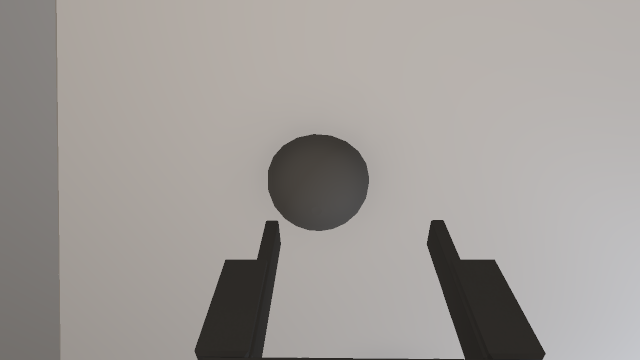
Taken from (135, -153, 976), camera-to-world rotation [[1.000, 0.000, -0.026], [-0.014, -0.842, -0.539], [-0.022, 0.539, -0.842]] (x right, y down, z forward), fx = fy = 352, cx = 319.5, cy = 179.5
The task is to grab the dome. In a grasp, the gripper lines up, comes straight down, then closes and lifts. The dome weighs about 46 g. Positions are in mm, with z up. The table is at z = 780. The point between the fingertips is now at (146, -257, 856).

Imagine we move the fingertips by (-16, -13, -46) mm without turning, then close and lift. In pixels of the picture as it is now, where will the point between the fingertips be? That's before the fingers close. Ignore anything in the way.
(321, 196)

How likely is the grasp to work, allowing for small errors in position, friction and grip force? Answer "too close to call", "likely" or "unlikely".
unlikely

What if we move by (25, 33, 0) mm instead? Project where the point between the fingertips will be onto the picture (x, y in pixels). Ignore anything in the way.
(420, 168)

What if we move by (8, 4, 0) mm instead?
(371, 224)

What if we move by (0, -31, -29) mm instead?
(348, 239)

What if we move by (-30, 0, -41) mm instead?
(294, 181)

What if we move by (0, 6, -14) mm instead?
(352, 202)

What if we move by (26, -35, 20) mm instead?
(411, 320)

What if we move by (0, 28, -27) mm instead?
(352, 147)

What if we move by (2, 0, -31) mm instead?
(353, 191)
